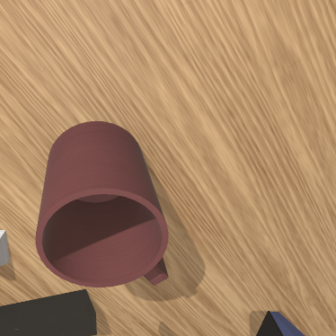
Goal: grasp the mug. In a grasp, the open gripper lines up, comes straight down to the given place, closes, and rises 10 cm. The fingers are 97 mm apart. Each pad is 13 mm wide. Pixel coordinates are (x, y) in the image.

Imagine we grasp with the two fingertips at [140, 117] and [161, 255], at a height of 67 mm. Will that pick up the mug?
No.
